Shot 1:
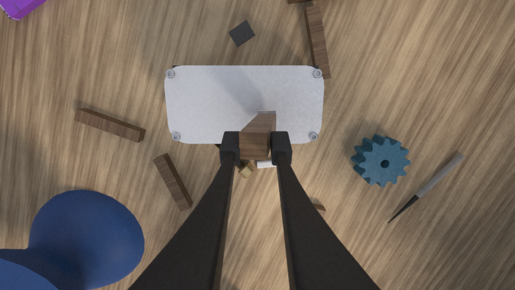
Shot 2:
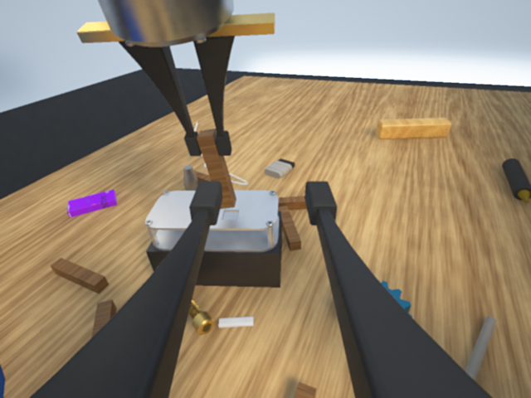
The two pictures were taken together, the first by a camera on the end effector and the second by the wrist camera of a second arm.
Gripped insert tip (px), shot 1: [267, 122]
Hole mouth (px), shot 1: [266, 119]
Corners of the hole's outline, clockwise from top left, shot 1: [258, 111], [275, 111], [275, 128], [258, 128]
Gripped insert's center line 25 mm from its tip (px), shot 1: [263, 129]
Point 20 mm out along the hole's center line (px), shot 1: [268, 124]
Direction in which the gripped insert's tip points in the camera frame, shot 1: [0.14, -0.25, 0.96]
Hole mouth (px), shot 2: [230, 214]
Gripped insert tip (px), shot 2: [228, 203]
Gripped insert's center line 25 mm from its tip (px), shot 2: [220, 178]
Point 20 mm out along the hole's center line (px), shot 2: [227, 195]
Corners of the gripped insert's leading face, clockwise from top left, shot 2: [223, 200], [236, 199], [234, 207], [220, 208]
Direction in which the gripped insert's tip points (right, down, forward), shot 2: [0.19, 0.81, 0.55]
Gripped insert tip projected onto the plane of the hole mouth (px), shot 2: [230, 214]
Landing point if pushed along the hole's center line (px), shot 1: [266, 119]
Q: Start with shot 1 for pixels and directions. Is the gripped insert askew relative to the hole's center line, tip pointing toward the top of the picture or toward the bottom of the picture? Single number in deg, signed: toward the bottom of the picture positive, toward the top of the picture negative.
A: 0
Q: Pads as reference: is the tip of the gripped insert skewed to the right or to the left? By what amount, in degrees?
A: 8° right
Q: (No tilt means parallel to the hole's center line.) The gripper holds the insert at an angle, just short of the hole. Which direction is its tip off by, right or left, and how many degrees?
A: Right, 8 degrees
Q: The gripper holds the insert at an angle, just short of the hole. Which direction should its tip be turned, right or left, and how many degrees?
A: Left, 8 degrees
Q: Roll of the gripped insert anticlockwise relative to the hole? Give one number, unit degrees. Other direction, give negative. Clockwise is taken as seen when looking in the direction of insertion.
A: 0
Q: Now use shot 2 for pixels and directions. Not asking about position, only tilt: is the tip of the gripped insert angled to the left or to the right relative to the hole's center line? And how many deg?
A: 8° right
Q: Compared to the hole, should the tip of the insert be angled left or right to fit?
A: Left.
